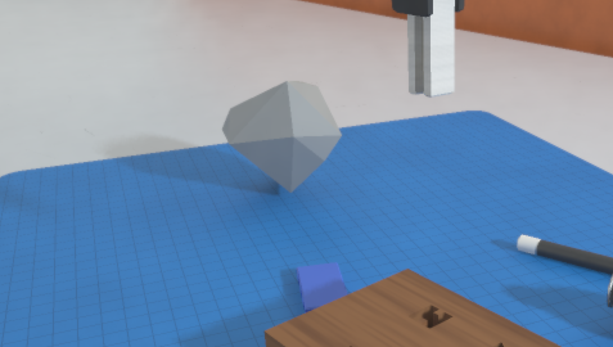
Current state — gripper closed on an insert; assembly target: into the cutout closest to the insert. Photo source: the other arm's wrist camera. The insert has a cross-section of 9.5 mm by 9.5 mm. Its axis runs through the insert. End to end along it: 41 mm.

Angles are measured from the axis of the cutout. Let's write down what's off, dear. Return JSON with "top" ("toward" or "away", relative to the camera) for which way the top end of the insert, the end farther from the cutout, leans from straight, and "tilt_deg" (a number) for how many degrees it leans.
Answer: {"top": "away", "tilt_deg": 4}
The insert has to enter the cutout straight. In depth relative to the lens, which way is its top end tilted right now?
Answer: Away from the lens
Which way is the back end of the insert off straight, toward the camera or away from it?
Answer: Away from the camera, by 4°.
